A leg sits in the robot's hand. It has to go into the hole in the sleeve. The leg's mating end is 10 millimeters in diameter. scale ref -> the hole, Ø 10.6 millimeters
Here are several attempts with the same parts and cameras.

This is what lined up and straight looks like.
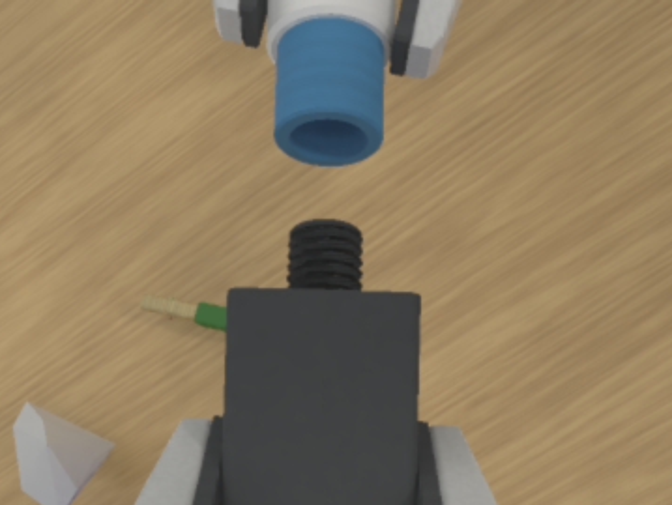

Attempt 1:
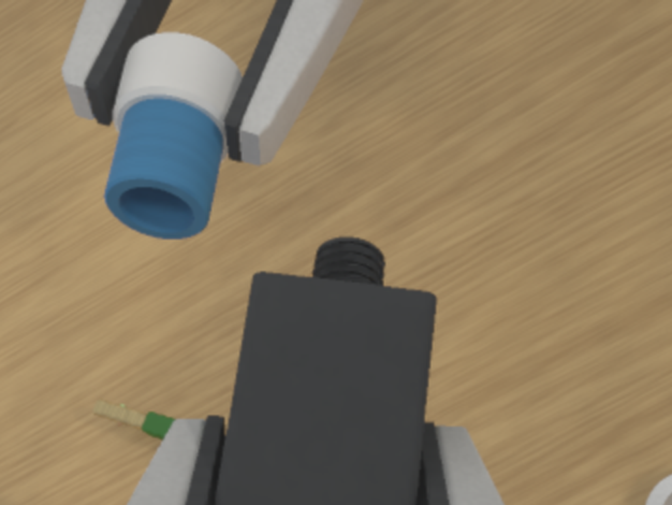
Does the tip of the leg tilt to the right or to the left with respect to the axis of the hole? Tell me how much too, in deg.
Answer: right, 1°
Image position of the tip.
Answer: [350, 257]

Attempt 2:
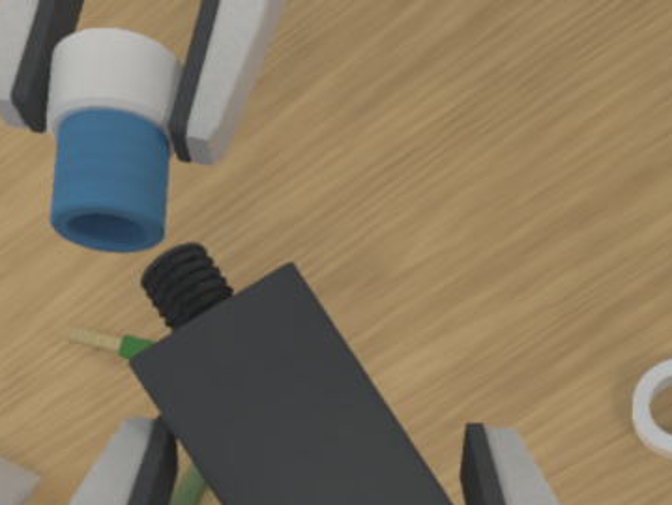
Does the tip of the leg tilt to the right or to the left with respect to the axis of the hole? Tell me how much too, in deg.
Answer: left, 34°
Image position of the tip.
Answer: [171, 265]
